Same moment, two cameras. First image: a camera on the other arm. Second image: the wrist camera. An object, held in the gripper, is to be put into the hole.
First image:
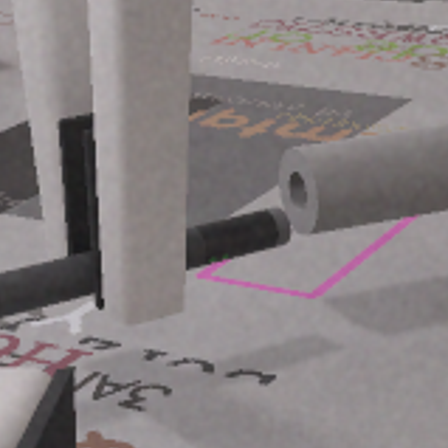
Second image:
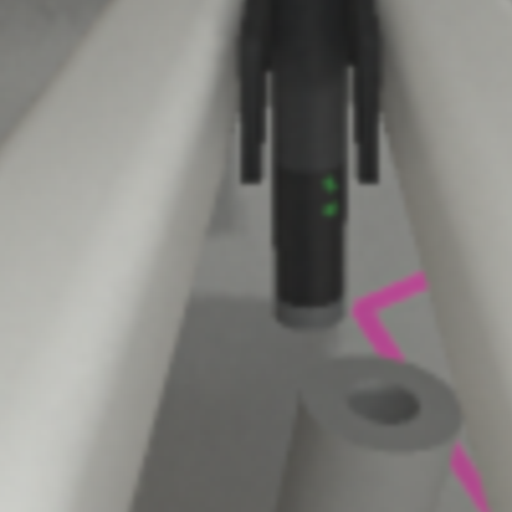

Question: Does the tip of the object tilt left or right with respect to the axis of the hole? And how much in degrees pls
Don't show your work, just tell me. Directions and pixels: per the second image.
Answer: 10° right

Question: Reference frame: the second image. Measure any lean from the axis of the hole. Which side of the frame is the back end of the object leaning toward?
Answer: Left
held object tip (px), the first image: (279, 226)
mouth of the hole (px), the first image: (297, 191)
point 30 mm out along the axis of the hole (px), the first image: (159, 214)
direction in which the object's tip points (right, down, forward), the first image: [0.82, -0.21, 0.53]
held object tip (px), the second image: (309, 311)
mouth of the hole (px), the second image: (382, 401)
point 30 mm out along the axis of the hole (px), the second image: (439, 168)
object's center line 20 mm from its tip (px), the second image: (309, 150)
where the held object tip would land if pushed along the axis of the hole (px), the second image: (296, 374)
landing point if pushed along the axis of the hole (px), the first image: (319, 219)
